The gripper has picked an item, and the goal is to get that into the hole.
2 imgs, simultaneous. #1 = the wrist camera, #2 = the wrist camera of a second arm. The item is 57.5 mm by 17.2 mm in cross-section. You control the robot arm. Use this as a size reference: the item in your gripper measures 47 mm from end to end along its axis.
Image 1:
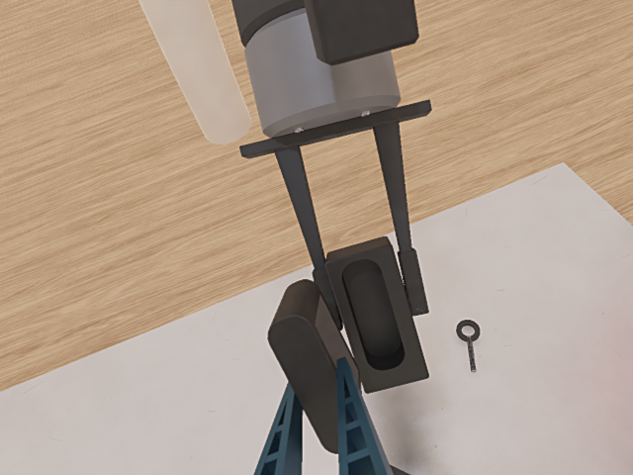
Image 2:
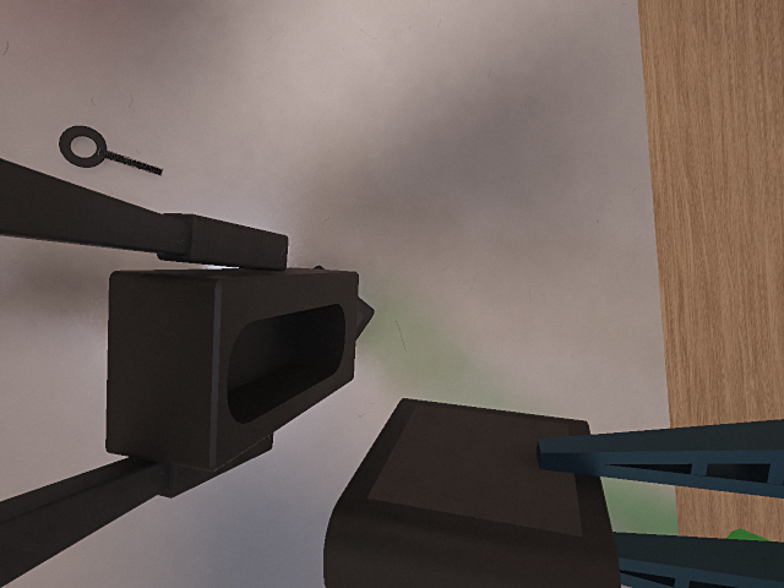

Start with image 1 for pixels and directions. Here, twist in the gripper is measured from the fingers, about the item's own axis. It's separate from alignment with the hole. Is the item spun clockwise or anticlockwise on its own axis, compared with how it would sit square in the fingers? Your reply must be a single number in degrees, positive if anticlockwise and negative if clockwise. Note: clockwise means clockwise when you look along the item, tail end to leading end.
0

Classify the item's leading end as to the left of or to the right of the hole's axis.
left

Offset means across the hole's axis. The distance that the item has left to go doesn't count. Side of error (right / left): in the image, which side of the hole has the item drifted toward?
Left

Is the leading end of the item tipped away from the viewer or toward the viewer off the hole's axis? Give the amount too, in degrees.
0°

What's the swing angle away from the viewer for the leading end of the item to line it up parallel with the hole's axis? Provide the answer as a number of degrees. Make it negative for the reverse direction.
0

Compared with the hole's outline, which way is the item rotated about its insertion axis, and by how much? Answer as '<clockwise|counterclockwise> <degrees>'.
counterclockwise 8
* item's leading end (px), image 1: (322, 335)
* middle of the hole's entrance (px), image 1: (373, 316)
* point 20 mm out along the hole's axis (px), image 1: (376, 331)
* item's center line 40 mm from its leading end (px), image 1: (317, 378)
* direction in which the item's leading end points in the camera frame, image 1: [0.05, -0.18, 0.98]
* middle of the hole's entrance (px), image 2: (300, 352)
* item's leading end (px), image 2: (374, 475)
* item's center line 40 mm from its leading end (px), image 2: (561, 506)
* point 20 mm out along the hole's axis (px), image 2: (379, 361)
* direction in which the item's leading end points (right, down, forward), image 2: [-0.97, -0.07, 0.24]
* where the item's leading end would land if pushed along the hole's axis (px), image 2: (285, 460)
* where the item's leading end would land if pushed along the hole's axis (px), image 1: (324, 318)
